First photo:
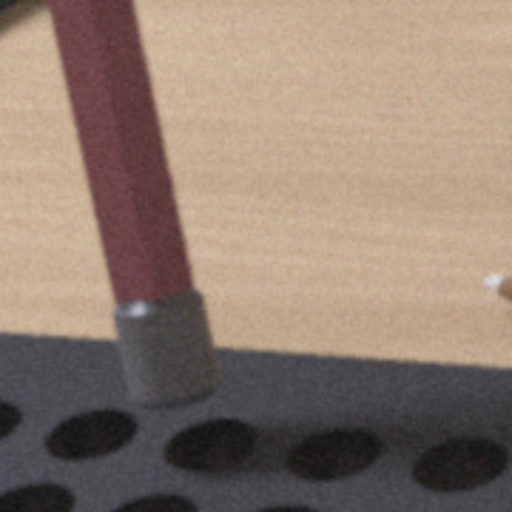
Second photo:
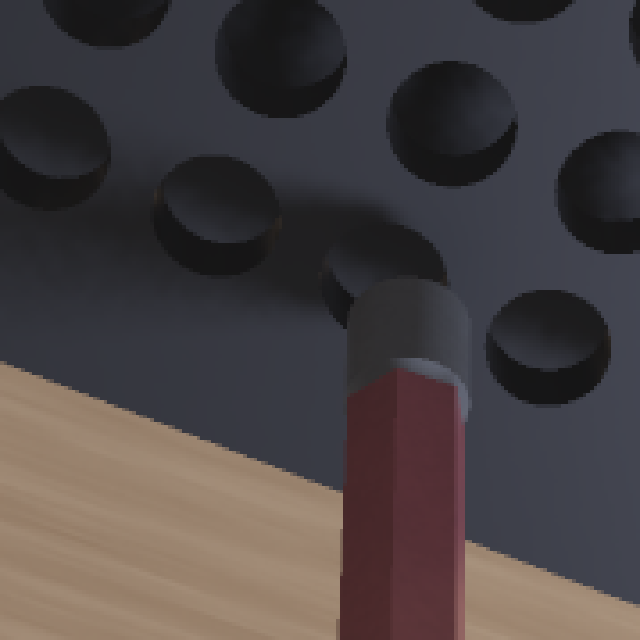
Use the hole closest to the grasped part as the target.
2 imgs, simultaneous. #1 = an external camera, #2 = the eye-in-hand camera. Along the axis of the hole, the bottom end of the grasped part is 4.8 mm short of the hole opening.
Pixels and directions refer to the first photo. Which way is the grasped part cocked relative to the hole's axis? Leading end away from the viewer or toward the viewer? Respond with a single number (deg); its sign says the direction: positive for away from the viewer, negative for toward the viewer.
-18

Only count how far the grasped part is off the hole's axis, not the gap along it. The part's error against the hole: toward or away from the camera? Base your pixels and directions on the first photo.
Away

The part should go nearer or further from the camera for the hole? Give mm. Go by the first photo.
Nearer, 0.7 mm.

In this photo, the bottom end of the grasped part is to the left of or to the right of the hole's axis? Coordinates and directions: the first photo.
Left

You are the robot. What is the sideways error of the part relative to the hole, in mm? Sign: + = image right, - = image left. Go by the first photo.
-1.8 mm

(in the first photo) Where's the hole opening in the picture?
(211, 444)

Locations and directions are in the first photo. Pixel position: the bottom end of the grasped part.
(178, 400)

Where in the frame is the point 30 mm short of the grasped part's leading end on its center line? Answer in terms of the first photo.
(105, 64)

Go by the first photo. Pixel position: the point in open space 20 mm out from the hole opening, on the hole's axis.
(161, 249)

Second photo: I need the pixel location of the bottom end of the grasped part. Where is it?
(408, 315)

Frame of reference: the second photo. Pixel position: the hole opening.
(384, 283)

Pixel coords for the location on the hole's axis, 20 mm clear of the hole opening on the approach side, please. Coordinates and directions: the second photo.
(368, 403)

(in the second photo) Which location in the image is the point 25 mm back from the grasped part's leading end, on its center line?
(403, 581)

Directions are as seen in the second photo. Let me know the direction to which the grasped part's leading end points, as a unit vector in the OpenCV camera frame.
[0.00, -0.74, 0.68]

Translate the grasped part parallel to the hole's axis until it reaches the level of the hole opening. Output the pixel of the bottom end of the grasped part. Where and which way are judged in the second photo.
(411, 288)

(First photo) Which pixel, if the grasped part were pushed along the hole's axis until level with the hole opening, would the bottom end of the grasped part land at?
(190, 445)
